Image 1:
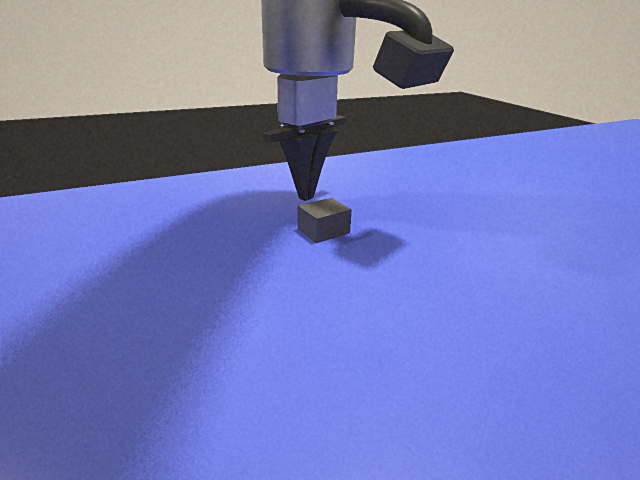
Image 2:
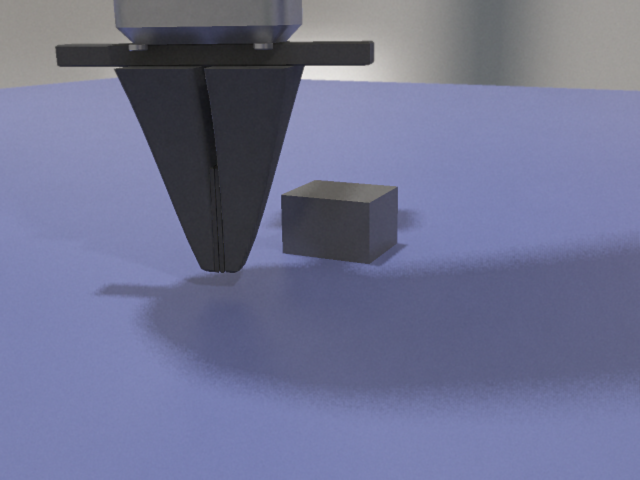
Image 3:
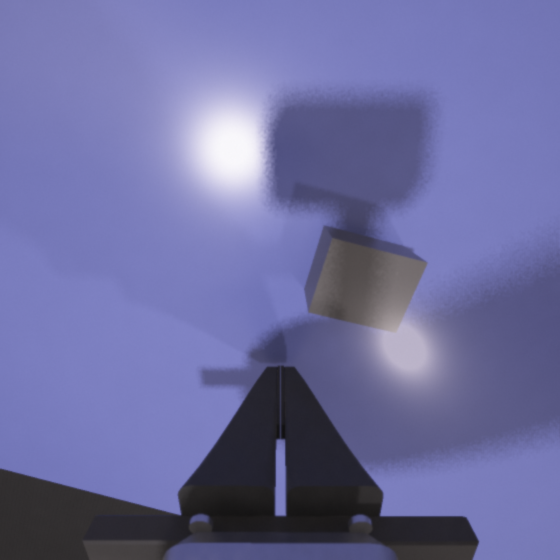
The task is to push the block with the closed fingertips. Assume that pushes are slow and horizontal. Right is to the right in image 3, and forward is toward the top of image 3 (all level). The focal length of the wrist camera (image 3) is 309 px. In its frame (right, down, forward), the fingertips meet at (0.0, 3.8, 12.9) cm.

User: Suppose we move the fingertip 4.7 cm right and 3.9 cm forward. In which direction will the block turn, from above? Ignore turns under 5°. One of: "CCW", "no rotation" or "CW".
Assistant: CCW
